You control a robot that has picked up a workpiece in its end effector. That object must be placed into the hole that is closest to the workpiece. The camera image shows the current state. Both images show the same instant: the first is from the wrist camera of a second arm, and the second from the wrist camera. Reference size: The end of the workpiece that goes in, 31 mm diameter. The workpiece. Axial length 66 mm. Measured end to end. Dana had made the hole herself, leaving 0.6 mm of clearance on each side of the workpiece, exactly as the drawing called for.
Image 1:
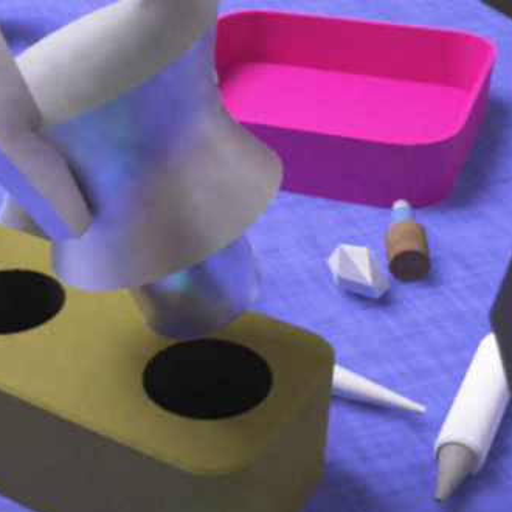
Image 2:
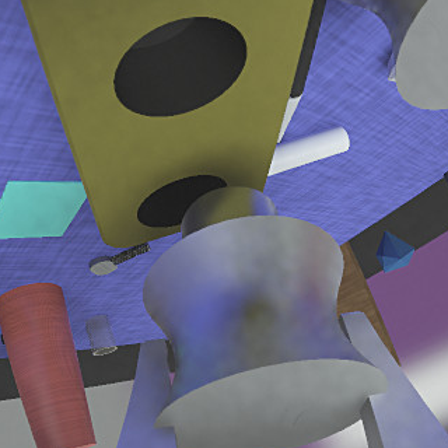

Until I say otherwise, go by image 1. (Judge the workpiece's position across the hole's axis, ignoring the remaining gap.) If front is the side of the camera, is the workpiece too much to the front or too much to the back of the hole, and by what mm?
Too much to the back, 12.7 mm.
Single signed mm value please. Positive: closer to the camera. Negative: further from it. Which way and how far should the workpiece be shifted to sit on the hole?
12.7
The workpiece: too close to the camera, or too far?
Too far
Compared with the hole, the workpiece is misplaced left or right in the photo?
Left
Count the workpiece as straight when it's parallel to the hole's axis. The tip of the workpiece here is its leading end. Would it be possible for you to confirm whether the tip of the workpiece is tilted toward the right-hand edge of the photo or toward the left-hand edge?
It is tilted toward the right-hand edge.
